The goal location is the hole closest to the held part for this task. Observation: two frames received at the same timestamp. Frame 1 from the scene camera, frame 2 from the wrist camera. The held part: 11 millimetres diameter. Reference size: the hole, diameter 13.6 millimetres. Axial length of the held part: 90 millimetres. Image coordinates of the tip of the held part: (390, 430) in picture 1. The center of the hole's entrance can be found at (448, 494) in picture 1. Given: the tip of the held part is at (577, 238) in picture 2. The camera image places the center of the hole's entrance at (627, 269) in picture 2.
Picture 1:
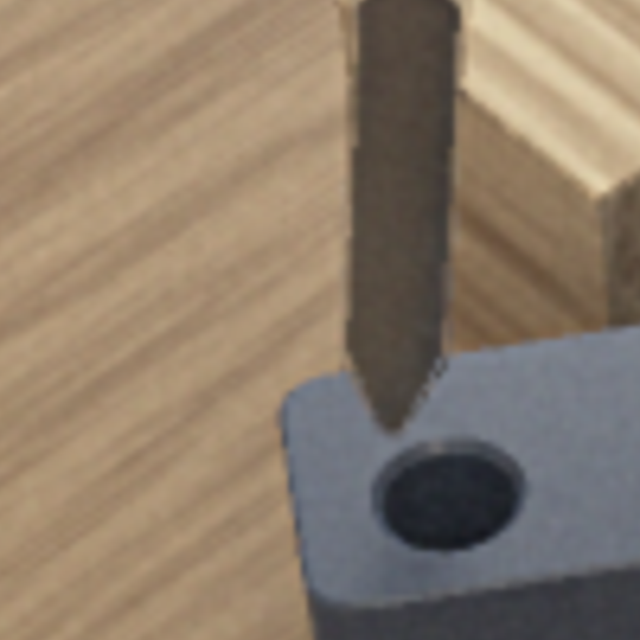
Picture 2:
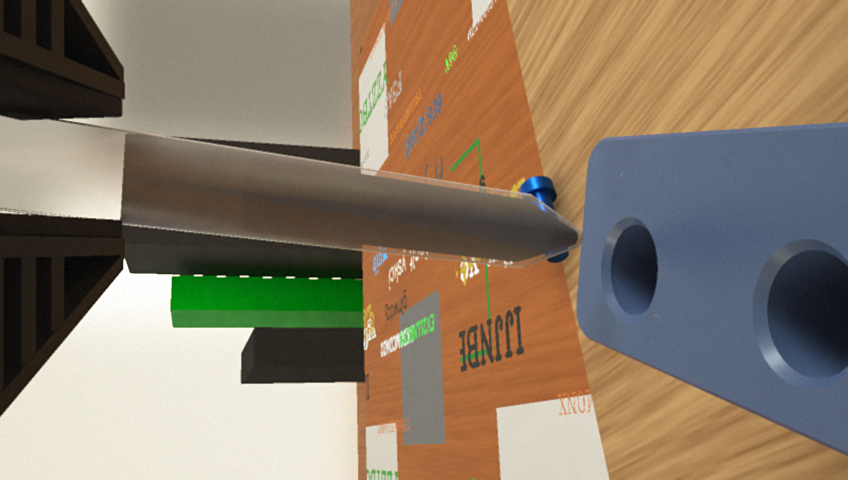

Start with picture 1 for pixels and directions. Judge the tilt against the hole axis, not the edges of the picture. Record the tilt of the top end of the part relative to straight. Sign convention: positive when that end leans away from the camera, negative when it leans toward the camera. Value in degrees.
5°
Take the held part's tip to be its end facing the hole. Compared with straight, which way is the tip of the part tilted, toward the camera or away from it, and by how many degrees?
Toward the camera, 5°
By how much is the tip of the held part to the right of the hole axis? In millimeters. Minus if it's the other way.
-4.9
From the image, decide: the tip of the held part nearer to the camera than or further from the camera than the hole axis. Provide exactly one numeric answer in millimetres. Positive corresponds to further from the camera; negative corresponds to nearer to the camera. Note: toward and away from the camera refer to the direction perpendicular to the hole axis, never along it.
+3.9
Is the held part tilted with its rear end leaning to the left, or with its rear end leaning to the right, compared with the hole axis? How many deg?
Right, 8°
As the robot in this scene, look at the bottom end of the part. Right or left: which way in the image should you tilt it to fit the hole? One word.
right
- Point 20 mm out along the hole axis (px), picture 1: (429, 352)
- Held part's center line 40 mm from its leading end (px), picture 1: (405, 100)
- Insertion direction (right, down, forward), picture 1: [0.10, 0.67, 0.73]
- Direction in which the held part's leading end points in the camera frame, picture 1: [-0.03, 0.75, 0.66]
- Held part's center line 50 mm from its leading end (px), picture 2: (250, 194)
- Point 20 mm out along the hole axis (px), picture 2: (502, 266)
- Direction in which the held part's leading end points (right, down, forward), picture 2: [0.90, 0.11, 0.42]
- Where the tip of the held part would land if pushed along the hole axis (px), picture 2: (613, 239)
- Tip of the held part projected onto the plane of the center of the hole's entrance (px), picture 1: (396, 473)
